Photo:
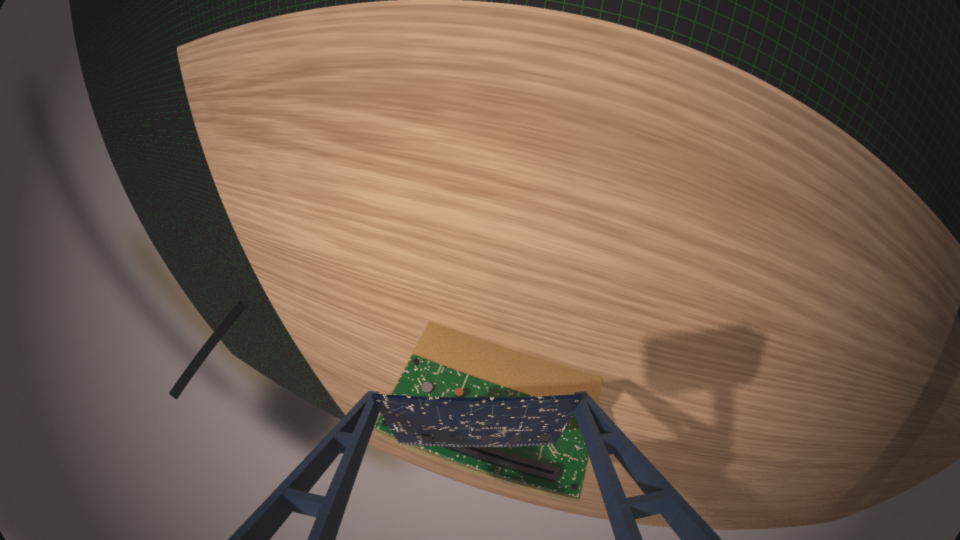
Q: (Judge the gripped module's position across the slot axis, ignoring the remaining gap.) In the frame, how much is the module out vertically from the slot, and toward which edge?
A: 3 mm, toward the bottom edge

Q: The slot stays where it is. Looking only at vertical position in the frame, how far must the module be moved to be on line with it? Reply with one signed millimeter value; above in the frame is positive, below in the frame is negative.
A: +3 mm

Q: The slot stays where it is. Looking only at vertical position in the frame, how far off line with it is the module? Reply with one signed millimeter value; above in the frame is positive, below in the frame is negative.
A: -3 mm

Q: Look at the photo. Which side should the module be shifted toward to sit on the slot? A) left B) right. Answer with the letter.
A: B

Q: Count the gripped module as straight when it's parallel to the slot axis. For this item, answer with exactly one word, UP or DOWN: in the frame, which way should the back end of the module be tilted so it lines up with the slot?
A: DOWN

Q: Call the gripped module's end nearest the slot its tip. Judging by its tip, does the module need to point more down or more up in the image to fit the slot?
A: up

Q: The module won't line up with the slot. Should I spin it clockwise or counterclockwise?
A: Spin it 19° clockwise.

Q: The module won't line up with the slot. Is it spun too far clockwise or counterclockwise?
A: It's spun 19° too far counterclockwise.

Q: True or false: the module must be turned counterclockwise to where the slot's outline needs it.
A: False

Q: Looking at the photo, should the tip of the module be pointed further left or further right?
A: It should be pointed further left.

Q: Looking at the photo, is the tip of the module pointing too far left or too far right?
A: It's pointing too far right.
